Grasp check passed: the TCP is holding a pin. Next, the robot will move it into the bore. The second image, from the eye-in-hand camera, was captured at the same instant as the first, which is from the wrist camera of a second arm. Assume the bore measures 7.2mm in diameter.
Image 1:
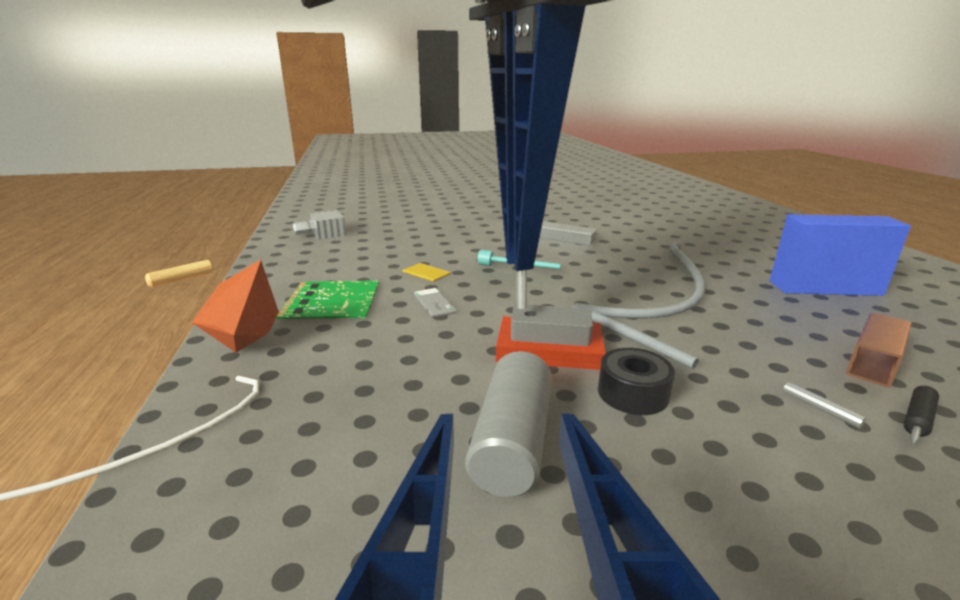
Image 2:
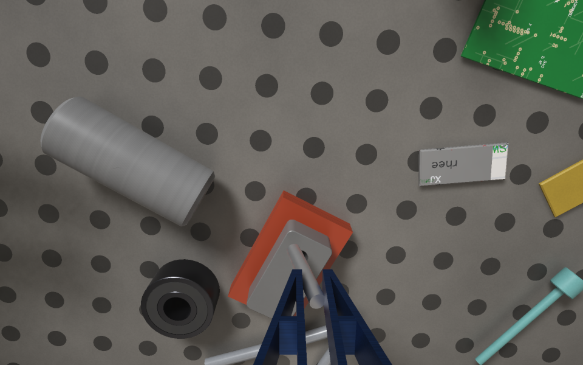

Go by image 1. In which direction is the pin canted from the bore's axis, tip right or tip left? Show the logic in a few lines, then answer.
Tip at (521, 307)
20 mm back along its center line: (521, 272)
If it were straight, that would be at (523, 274)
The difference has a component of 1.6 px left
At about 1.81 px/mm, that's 1.6 / 1.81 = 0.9 mm
Its back end leans asin(0.9 / 20) = 3° that way, so its tip points right
Final answer: Right
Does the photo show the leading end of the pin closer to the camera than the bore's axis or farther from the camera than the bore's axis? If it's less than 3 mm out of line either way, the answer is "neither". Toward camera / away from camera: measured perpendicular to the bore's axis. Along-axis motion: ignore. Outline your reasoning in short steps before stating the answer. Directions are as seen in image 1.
Image 1: tip at (521, 307), bore at (530, 313)
Image 2: tip at (293, 250), bore at (299, 257)
Let g be the gap along the axis, d the offset away from image 1's camera, and s the offset to the right in image 1
s ≈ -5.2 mm
In image 1 it looks 3.1 mm out along the axis: 0.89 g + 0.45 d = 3.1
In image 2 it looks -2.6 mm across the axis (right is positive): 0.88 d - 0.47 s = -2.6
Solving: g = 6.4 mm, d = -5.7 mm
Final answer: Closer
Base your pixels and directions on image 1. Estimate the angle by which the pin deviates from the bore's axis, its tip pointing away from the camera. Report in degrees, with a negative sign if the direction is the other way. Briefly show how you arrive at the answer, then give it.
Tip at (521, 307)
20 mm back along its center line: (521, 272)
If it were straight, that would be at (523, 274)
The difference has a component of 3.3 px farther from the camera
At about 0.68 px/mm, that's 3.3 / 0.68 = 4.9 mm
Its back end leans asin(4.9 / 20) = 14° that way, so its tip points closer to the camera
Final answer: -14
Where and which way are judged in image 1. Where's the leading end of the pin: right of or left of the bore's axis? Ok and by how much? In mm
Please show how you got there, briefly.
Tip at (521, 307), bore at (530, 313)
Gap along the axis ≈ 6.4 mm
Pushed straight in, it lands at (521, 317)
Its miss has a component of 9.1 px left
Scale that way ≈ 1.74 px/mm
Offset = 9.1 / 1.74 = 5.2 mm
Final answer: Left, 5.2 mm
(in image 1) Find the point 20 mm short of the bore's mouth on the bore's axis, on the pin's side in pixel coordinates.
(532, 281)
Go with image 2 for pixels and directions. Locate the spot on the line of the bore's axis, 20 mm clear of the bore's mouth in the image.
(300, 282)
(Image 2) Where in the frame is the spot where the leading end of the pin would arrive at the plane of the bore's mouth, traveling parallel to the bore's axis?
(293, 243)
